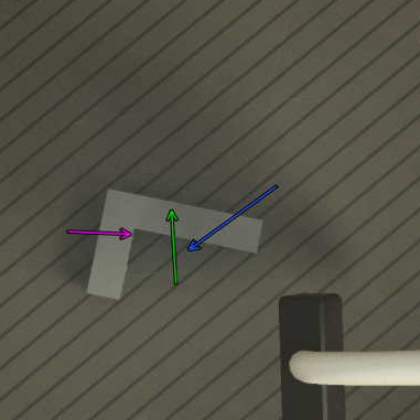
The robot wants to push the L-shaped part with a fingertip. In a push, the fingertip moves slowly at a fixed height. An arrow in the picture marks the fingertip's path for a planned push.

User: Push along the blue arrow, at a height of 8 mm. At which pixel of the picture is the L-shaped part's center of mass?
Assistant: (159, 233)

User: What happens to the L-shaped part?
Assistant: It slides, and turns clockwise by about 40° (seen from above).
